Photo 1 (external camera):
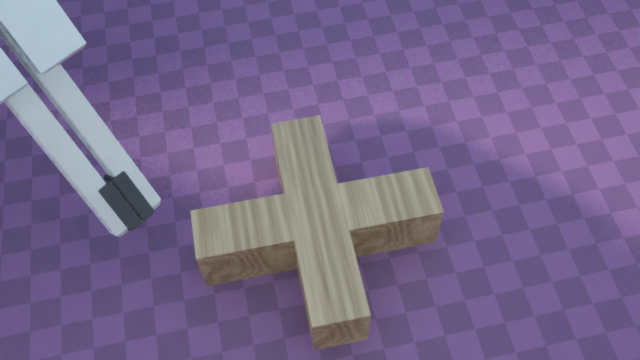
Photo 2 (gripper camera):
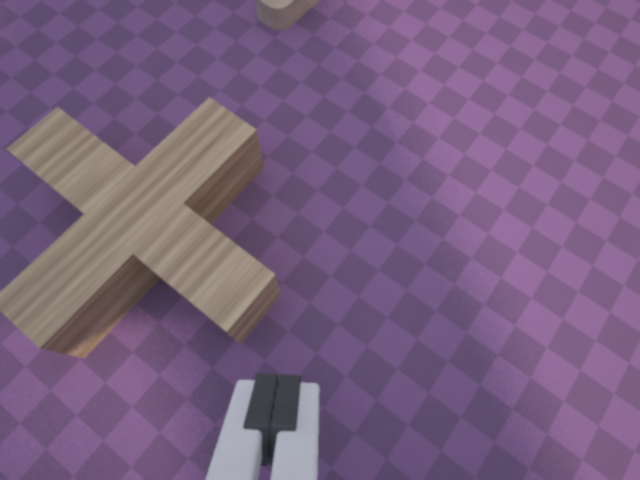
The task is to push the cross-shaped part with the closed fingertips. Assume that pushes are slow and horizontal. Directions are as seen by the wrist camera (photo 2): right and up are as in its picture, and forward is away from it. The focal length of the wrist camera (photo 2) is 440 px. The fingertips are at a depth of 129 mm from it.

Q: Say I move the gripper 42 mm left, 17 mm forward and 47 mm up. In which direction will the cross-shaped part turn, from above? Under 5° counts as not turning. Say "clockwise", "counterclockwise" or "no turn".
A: no turn

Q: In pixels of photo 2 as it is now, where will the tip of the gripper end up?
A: (156, 231)

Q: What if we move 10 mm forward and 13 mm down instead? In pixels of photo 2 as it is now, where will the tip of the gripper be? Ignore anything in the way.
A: (281, 421)

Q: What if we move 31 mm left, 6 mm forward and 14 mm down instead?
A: (177, 430)
